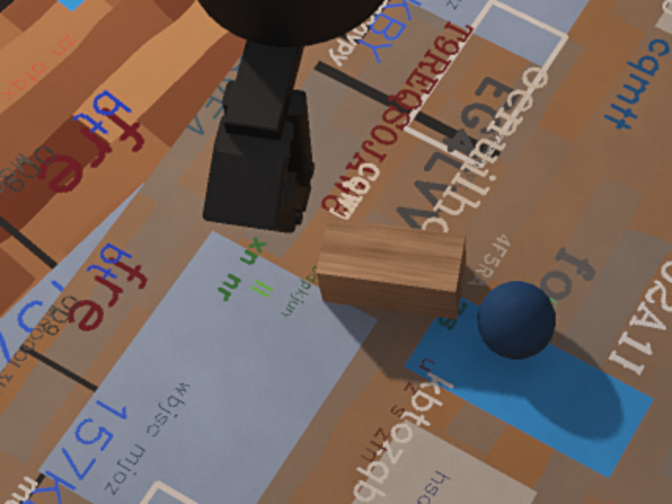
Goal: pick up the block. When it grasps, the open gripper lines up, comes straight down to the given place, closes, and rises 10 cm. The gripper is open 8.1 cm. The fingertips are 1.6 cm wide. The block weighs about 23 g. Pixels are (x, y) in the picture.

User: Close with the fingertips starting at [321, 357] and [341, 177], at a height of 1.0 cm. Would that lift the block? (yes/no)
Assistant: yes
